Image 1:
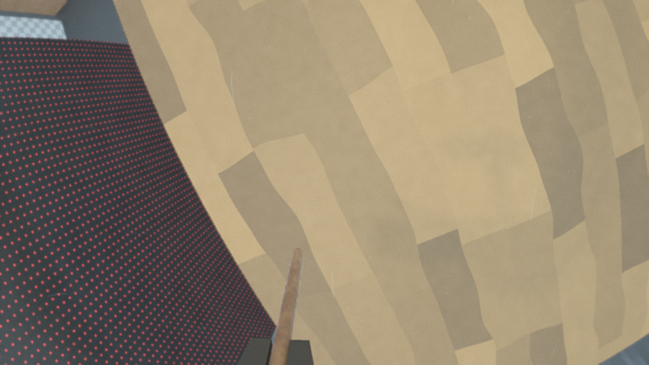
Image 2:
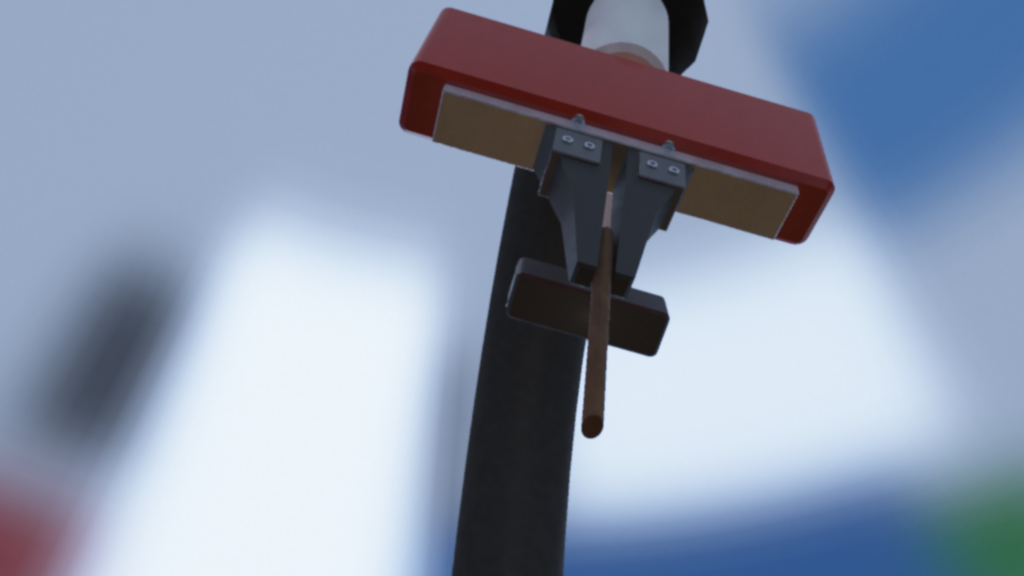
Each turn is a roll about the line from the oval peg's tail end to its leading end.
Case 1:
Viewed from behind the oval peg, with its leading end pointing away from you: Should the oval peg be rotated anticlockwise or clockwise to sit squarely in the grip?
anticlockwise
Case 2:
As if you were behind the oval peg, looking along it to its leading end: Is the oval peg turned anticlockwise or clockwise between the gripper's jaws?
clockwise
